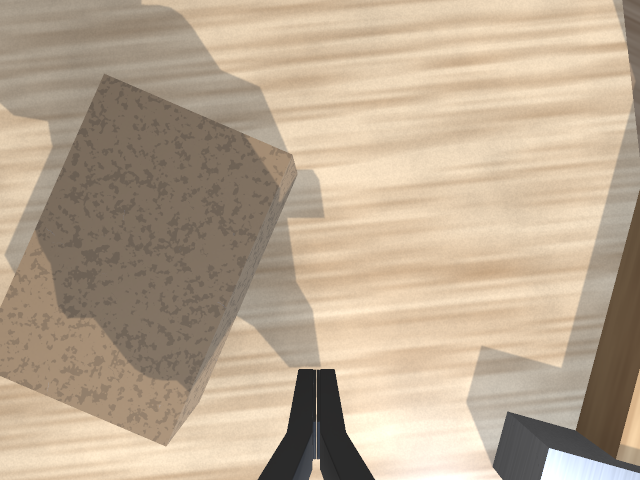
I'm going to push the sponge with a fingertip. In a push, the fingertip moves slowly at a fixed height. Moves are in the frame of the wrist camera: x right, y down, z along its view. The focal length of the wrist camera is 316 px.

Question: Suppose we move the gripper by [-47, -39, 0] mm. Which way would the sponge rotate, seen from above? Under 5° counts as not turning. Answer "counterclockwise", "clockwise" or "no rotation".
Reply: no rotation

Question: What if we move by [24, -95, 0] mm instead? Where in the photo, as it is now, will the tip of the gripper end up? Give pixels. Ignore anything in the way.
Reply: [381, 124]

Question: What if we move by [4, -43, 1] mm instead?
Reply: [327, 266]

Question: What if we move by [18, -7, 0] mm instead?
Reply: [367, 366]

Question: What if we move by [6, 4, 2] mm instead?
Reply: [332, 396]

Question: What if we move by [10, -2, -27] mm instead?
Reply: [350, 425]
